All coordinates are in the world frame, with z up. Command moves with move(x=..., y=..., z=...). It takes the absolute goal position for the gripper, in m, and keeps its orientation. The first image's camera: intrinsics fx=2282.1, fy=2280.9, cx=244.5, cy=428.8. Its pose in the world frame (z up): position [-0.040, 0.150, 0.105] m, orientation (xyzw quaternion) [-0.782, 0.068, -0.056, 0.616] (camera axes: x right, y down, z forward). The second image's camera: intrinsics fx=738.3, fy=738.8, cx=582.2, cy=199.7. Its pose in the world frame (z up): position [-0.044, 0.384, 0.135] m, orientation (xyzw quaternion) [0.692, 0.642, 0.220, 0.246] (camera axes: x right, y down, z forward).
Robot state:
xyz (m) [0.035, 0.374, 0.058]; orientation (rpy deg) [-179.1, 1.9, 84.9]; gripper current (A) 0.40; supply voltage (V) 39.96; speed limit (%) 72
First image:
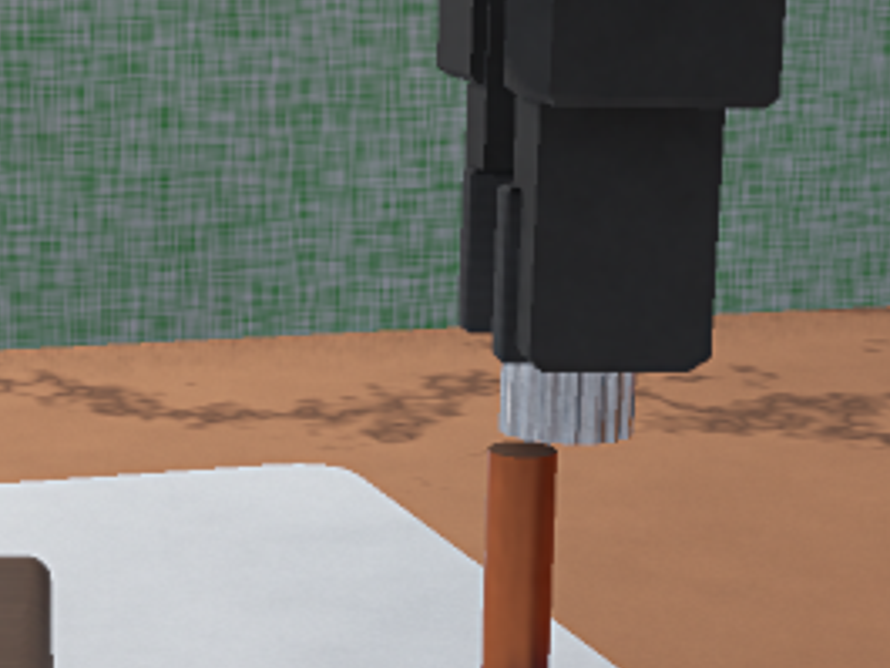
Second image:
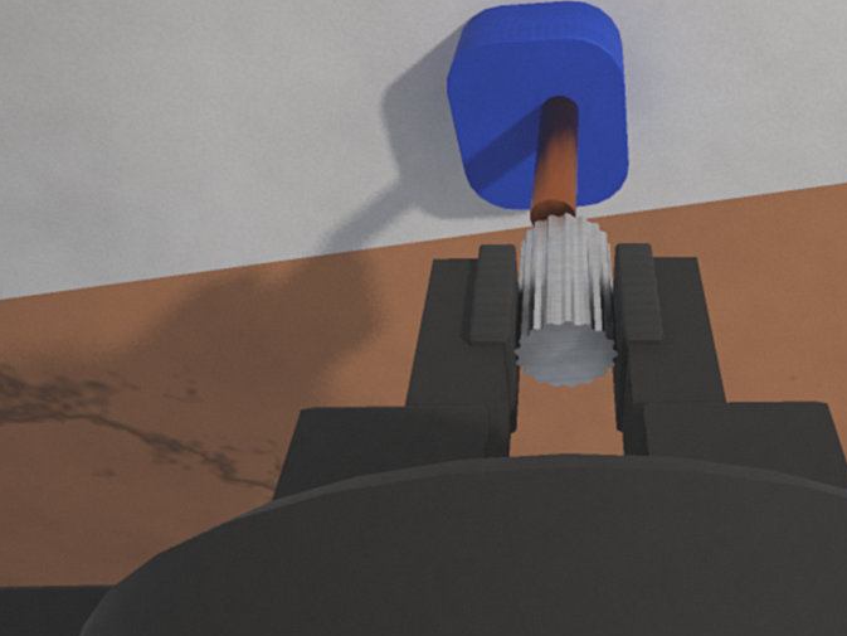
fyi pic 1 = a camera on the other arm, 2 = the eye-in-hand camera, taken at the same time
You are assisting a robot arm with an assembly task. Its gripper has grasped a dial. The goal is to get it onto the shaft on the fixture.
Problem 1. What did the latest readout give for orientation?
[-179.1, 1.9, 84.9]

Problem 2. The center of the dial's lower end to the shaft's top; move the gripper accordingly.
move(x=0.030, y=0.372, z=0.057)
